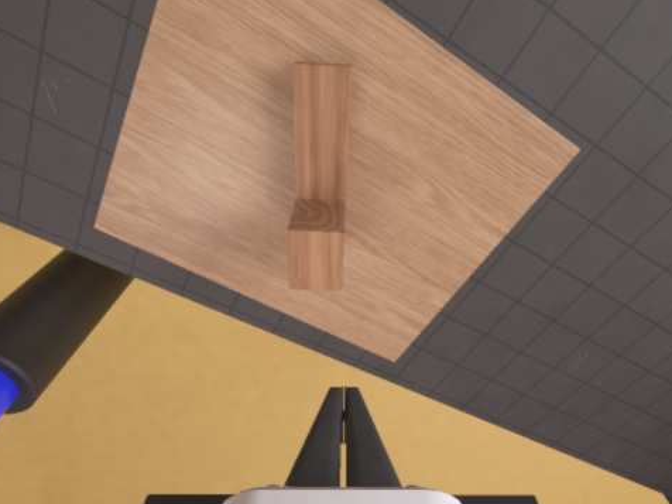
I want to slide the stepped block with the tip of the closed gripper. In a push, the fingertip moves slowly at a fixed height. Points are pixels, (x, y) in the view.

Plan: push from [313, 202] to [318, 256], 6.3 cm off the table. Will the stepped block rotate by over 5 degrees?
No.

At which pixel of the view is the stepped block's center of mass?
[319, 207]
